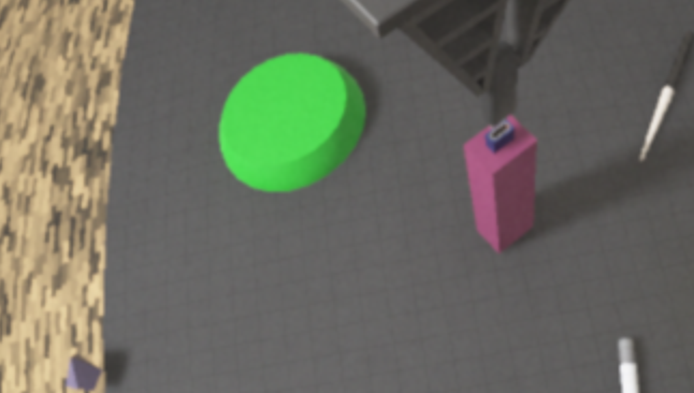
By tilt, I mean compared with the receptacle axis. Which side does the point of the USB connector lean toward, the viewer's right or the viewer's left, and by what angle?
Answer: The viewer's left, 2°

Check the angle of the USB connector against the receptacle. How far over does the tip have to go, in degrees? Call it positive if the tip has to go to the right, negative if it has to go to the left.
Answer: +2°
